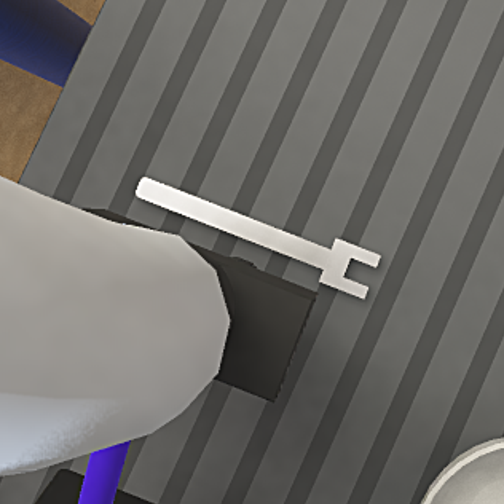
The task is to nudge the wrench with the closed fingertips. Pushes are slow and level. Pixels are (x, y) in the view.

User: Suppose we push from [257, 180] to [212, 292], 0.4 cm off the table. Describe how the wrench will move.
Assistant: It slides, and turns counterclockwise by about 45° (seen from above).
